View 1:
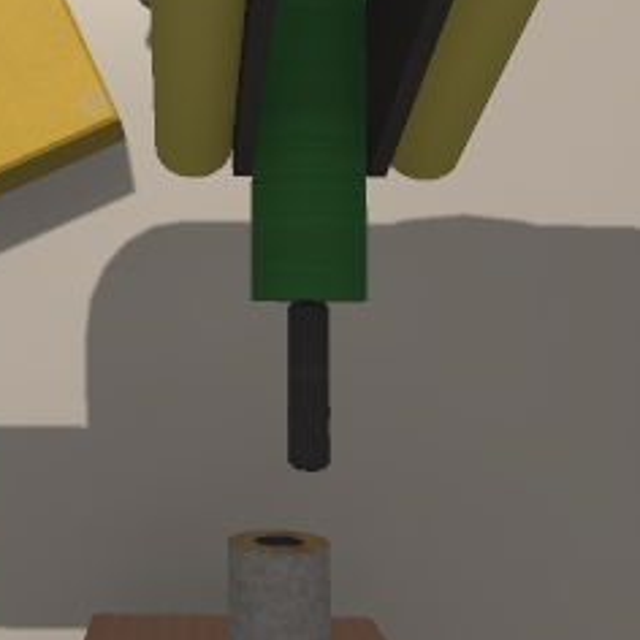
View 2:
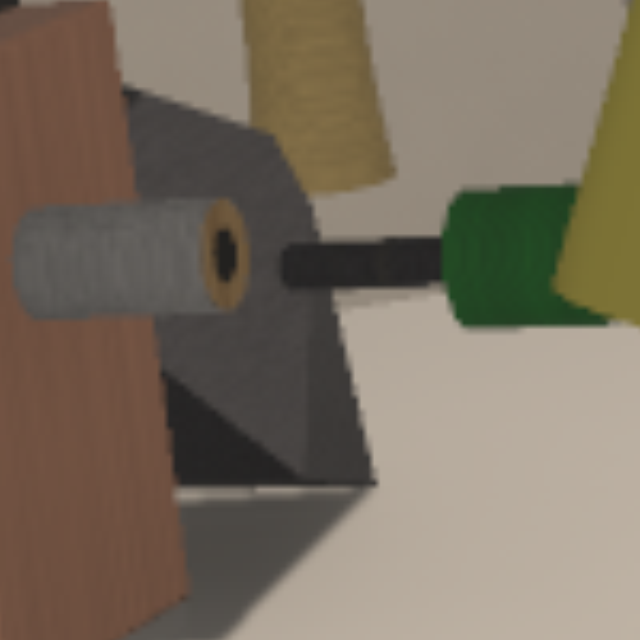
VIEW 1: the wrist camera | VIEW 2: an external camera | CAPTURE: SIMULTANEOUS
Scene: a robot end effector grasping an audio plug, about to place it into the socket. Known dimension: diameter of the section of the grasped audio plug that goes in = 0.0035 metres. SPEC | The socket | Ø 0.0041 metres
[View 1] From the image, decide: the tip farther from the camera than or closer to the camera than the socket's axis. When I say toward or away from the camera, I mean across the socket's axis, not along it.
Farther
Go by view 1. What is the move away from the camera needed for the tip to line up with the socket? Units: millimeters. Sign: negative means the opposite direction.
-0.9
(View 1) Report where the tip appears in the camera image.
(309, 469)
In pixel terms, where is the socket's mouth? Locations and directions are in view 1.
(278, 541)
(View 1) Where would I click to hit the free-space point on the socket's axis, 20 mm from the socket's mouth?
(279, 297)
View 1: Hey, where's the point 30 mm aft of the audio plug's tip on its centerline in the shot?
(308, 115)
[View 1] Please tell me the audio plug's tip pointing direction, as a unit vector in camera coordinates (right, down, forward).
[-0.01, 0.99, -0.10]
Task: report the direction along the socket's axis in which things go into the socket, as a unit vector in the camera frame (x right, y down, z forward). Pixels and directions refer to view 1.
[-0.01, 0.99, -0.10]
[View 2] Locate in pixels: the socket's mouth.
(224, 255)
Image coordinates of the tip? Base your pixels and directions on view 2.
(284, 267)
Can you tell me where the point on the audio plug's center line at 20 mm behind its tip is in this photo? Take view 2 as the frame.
(550, 255)
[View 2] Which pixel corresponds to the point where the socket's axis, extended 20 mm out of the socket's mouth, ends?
(485, 242)
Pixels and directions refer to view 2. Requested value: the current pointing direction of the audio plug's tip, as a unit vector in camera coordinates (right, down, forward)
[-0.84, 0.03, 0.54]
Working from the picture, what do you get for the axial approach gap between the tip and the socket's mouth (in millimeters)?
5.8 mm
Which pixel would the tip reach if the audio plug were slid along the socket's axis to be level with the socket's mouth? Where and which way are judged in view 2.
(210, 271)
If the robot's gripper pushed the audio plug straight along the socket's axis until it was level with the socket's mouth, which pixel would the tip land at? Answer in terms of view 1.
(309, 540)
